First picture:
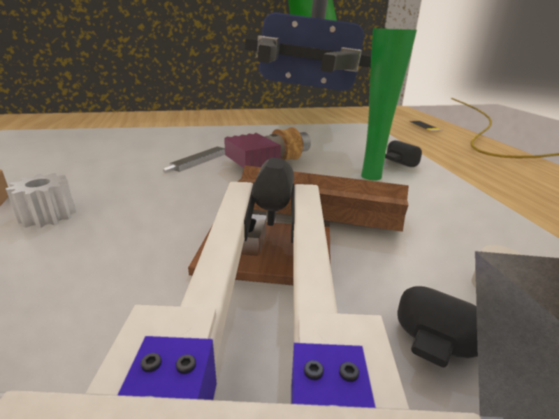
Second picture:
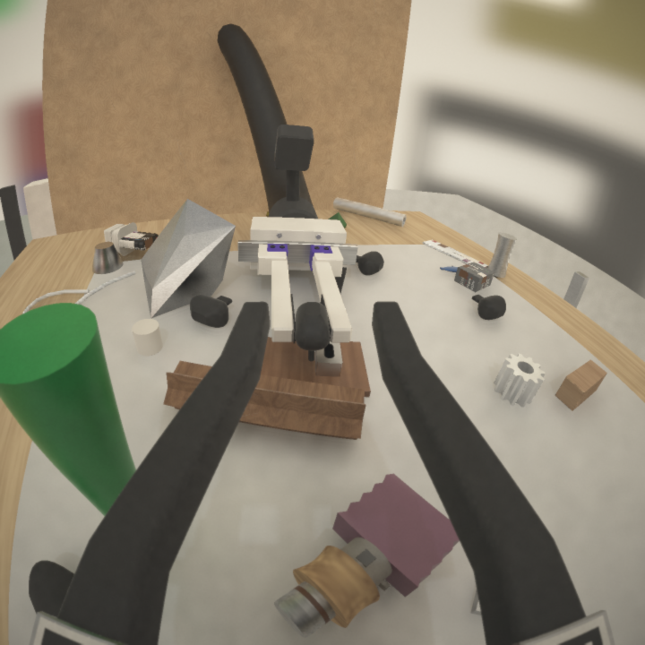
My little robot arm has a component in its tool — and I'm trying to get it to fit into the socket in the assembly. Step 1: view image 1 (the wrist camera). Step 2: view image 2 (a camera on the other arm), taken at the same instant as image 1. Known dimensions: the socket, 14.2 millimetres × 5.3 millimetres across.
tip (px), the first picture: (271, 220)
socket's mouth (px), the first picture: (249, 225)
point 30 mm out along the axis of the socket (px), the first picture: (248, 172)
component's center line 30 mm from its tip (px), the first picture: (275, 168)
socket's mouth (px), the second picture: (328, 350)
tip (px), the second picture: (311, 355)
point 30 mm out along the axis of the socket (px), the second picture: (334, 309)
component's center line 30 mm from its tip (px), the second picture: (312, 313)
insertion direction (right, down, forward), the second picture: [-0.10, 0.83, 0.55]
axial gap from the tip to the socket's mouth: 0.5 mm
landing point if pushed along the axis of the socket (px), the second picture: (311, 355)
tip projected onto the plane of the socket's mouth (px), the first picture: (271, 221)

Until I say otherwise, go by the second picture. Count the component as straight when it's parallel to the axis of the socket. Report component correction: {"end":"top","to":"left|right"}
{"end":"top","to":"right"}

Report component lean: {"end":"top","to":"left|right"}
{"end":"top","to":"left"}

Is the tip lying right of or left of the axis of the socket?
left

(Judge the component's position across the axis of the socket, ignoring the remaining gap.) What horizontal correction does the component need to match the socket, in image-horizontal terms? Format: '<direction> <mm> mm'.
right 10.5 mm

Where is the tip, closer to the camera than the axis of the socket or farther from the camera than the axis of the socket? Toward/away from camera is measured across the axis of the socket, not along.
closer

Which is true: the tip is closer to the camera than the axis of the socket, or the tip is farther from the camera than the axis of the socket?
closer
